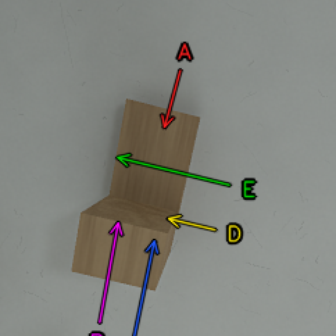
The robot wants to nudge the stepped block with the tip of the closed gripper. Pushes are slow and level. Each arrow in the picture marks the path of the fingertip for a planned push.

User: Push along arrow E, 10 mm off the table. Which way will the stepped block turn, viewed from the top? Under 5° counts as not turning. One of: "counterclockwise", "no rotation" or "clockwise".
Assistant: counterclockwise
